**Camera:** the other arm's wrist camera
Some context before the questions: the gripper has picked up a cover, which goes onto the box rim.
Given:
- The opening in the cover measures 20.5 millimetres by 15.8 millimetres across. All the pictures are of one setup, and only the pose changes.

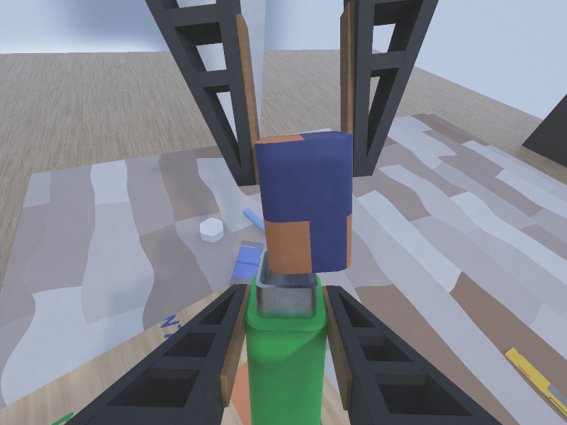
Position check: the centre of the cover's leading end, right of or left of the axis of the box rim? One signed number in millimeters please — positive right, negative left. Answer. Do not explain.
+5.0

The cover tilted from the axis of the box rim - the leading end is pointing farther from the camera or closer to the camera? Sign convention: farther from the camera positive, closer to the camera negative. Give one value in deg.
+1.1

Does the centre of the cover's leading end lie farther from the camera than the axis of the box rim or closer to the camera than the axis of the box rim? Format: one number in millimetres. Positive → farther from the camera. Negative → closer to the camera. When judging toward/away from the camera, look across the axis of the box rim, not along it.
+0.5

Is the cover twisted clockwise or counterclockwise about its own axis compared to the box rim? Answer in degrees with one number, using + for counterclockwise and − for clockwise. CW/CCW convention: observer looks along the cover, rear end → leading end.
+0.3

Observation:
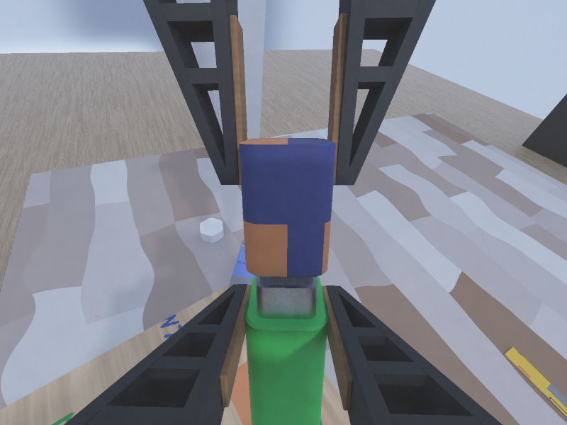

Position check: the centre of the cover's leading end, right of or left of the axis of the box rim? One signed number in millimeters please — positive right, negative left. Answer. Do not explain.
0.0

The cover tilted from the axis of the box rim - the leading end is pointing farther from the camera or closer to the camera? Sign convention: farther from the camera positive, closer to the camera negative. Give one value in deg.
0.0

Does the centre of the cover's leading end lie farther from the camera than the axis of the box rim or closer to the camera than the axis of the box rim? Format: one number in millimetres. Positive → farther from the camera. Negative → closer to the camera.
0.0

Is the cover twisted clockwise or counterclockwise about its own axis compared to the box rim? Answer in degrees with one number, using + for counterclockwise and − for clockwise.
0.0

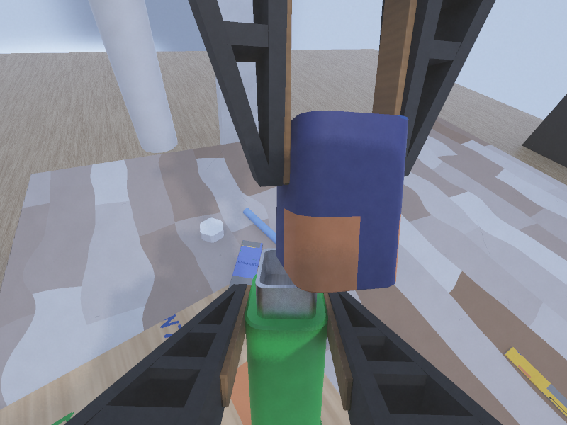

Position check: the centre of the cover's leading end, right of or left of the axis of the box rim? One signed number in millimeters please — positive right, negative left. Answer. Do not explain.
+9.1

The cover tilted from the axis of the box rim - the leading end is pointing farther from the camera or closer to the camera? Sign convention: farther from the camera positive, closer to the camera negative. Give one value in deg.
-11.5

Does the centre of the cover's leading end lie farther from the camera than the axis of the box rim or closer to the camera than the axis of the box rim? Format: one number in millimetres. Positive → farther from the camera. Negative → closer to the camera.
-11.1

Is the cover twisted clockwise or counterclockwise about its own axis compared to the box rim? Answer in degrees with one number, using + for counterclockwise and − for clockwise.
+13.1

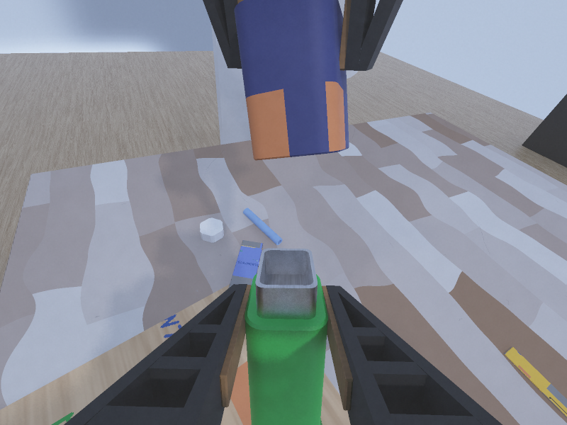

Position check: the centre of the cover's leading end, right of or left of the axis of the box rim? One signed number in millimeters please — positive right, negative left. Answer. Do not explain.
+4.0

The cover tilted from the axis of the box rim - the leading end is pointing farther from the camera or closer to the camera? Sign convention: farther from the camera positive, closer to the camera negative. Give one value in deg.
-4.4

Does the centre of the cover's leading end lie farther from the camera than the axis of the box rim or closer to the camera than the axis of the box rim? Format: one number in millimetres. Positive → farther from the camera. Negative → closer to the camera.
+2.9

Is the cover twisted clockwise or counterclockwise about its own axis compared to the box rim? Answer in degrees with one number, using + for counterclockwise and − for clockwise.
-18.7

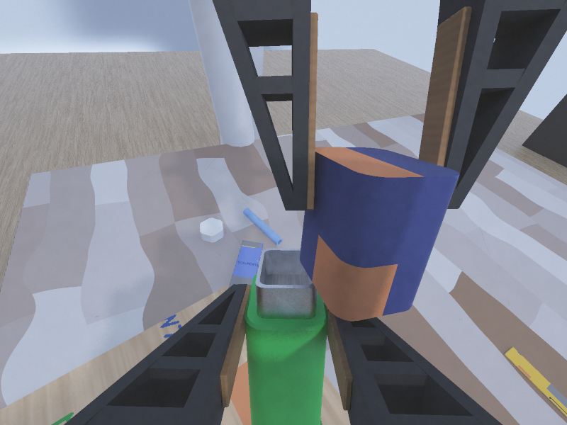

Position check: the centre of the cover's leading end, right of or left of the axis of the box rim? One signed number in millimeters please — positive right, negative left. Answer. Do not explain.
+14.9

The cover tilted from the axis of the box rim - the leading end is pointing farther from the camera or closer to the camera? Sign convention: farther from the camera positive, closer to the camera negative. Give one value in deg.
+4.5

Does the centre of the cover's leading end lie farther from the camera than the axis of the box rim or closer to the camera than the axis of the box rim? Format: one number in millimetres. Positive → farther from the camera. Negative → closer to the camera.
-5.4

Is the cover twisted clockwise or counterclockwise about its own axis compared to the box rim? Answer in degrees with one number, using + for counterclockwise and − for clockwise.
+17.4

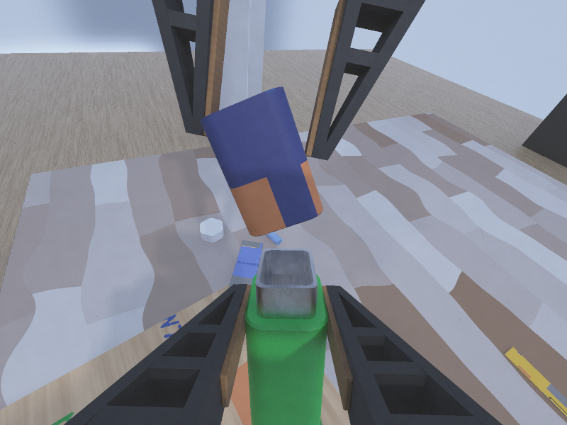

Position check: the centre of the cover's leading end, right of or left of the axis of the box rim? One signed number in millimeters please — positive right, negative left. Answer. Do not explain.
0.0

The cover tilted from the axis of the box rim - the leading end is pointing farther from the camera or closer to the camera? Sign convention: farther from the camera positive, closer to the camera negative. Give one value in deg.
-1.1

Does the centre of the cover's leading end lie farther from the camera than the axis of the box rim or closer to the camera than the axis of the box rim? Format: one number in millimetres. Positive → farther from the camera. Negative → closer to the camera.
+5.6

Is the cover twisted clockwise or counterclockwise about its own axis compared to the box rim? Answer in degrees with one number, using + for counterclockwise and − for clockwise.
-0.6

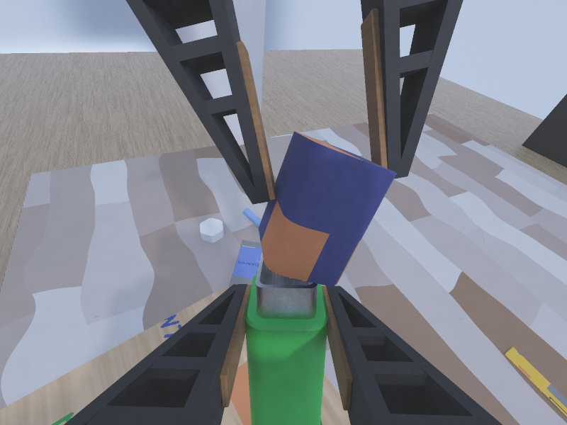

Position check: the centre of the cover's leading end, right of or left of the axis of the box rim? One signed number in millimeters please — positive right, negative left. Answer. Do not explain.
+2.0

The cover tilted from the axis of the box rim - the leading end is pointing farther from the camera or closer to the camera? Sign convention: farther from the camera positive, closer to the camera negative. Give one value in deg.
+0.7

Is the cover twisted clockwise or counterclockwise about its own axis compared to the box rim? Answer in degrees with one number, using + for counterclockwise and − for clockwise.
+11.2

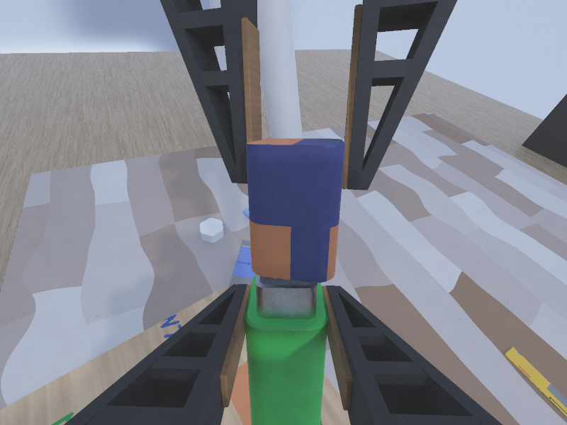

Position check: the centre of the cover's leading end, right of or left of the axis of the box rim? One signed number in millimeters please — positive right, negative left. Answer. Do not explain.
+2.5

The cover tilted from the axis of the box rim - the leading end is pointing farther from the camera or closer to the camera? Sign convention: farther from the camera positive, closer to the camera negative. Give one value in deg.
0.0

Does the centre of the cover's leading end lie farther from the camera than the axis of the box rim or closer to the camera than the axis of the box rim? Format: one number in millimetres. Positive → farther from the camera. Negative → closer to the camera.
-1.1

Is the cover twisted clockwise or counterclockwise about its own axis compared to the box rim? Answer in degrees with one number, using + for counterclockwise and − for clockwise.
-9.1
